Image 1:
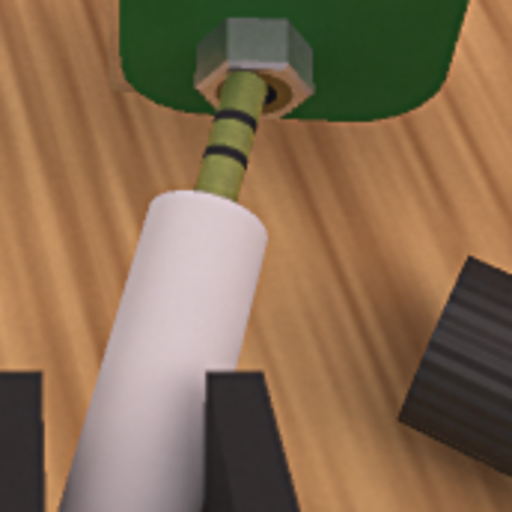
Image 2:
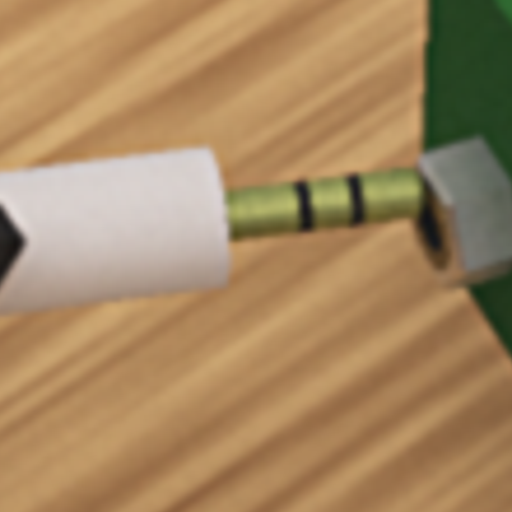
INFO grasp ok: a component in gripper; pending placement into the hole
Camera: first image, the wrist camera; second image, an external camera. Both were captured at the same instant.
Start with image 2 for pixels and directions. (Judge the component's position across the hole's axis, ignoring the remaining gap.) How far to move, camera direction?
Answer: 2 mm away from the camera.
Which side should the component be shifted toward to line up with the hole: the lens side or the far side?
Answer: the far side
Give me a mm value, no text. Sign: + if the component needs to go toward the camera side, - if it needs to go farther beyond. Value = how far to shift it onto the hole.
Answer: -2
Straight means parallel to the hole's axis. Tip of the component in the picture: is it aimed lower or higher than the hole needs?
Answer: lower
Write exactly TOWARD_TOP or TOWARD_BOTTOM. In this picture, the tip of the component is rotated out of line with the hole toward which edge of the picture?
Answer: TOWARD_BOTTOM
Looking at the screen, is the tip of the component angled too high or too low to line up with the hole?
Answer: Too low
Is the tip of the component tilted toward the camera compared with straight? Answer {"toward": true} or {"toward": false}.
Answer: {"toward": true}
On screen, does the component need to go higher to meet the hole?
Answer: No
